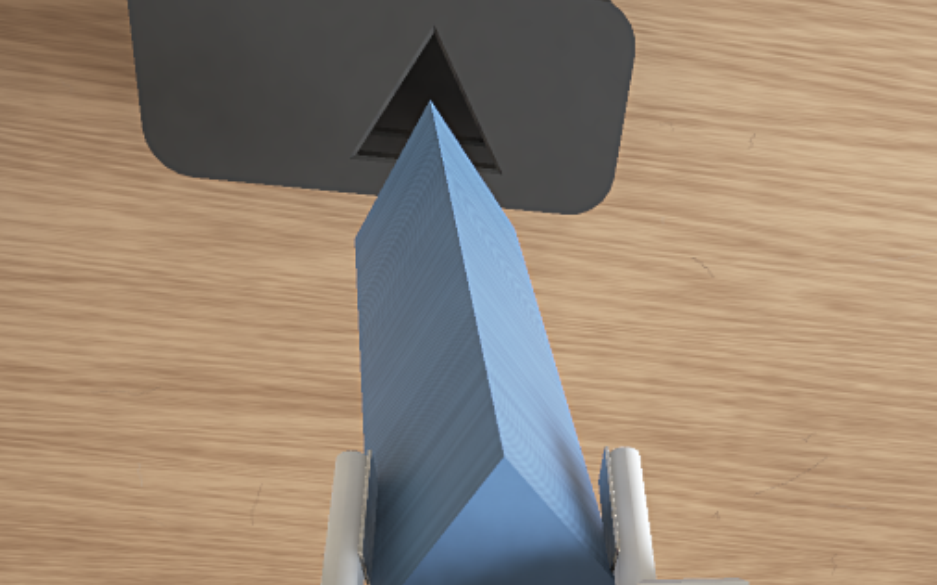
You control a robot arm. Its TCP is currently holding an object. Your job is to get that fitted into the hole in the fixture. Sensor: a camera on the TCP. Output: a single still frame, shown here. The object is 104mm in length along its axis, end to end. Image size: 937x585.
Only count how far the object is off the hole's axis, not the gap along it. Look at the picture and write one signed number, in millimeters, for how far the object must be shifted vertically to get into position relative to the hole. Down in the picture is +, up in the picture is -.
-6 mm
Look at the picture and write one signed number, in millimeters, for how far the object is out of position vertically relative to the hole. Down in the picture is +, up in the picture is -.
+6 mm
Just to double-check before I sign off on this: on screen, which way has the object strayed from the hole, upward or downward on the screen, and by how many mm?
Downward, 6 mm
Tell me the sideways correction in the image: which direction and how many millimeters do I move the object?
Left, 3 mm
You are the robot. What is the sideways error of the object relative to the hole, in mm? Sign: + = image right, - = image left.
+3 mm
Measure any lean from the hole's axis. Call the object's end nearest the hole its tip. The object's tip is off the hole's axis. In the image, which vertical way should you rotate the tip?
Down
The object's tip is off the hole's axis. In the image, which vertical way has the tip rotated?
Up
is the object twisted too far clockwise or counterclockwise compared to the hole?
counterclockwise
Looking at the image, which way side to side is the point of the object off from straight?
Left
